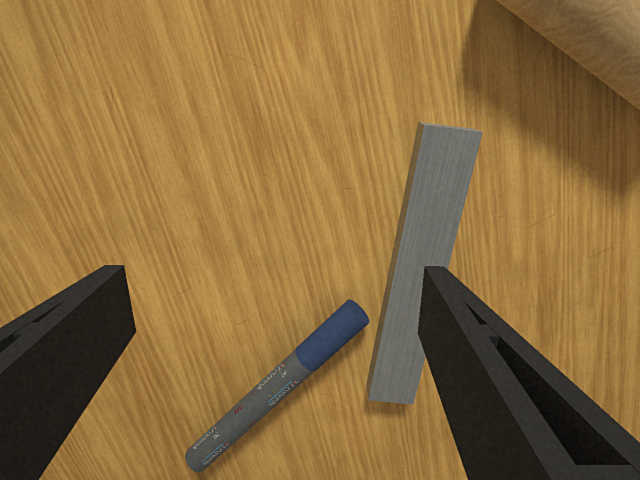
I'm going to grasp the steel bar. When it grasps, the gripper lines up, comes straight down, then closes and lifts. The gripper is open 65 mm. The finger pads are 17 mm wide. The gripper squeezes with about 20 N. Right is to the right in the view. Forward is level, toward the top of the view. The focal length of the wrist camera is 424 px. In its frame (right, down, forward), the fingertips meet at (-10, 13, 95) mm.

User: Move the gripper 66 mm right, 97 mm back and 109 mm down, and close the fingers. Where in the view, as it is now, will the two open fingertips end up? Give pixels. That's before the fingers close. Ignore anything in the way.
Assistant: (363, 355) and (482, 356)

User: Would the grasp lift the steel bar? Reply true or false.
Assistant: true
